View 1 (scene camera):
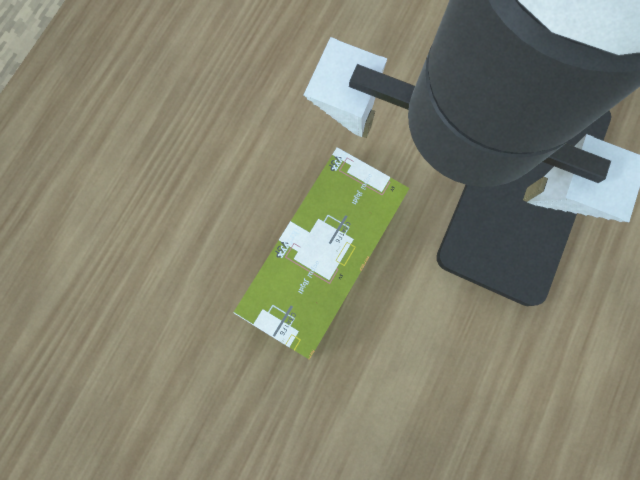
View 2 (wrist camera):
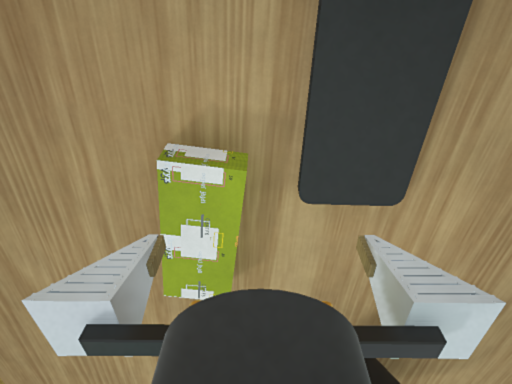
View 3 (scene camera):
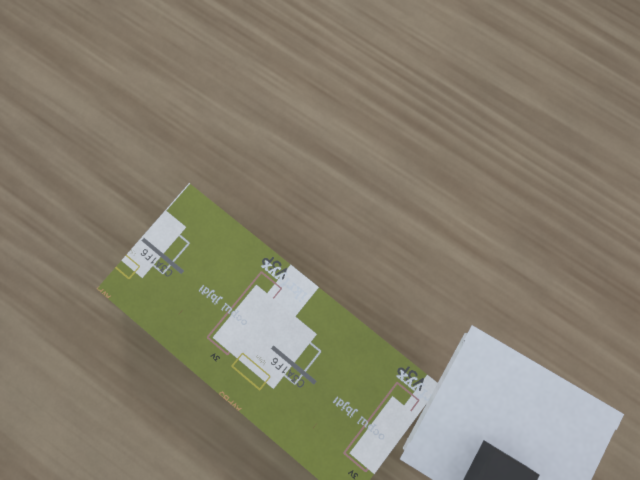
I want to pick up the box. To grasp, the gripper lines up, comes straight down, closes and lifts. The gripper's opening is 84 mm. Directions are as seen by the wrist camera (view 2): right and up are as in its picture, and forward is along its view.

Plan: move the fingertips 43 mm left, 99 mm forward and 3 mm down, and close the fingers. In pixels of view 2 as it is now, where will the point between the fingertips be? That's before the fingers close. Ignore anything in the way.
(202, 224)

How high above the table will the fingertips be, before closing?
3 mm

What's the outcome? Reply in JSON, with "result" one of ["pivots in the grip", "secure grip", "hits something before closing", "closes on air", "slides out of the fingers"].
{"result": "secure grip"}
